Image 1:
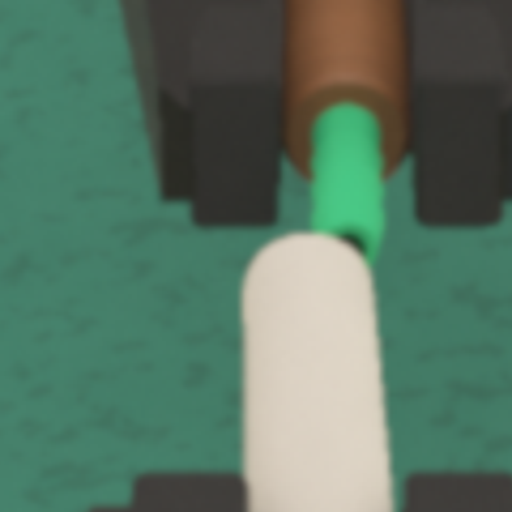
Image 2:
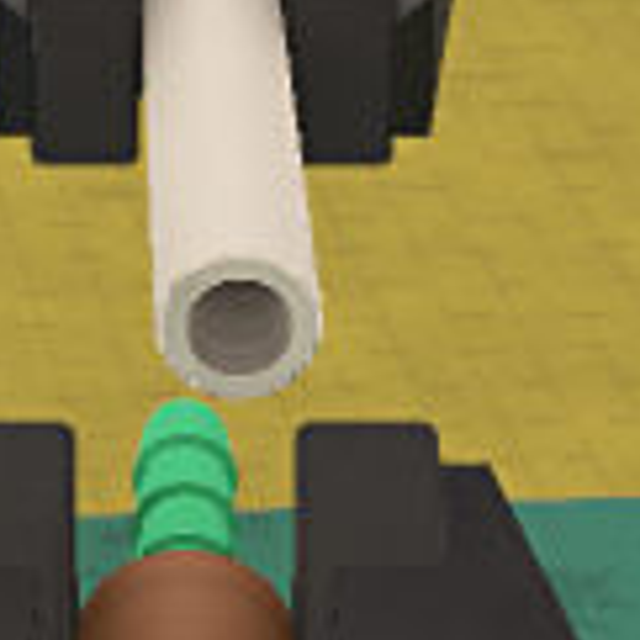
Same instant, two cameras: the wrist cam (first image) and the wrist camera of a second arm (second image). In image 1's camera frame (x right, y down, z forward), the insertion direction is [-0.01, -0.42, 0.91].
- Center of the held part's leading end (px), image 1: (307, 288)
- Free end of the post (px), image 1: (348, 249)
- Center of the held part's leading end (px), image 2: (239, 327)
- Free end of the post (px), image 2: (185, 435)
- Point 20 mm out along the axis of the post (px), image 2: (185, 251)
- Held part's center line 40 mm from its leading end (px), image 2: (211, 19)
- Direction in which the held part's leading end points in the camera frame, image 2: [0.03, 0.40, -0.92]
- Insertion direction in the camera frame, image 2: [0.00, 0.40, -0.92]
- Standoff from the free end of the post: 0.0084 m
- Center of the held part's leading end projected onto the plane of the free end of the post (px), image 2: (241, 408)
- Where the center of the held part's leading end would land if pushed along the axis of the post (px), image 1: (308, 230)
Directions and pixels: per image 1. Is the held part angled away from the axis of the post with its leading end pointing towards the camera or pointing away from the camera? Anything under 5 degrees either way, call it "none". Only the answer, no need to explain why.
none
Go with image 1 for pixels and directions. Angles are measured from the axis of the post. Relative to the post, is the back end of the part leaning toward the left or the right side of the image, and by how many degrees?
Toward the right side, 2 degrees
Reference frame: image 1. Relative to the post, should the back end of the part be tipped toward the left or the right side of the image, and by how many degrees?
Toward the left side, 2 degrees
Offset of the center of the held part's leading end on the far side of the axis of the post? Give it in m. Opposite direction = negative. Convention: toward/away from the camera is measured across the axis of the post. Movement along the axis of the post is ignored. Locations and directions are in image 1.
-0.0015
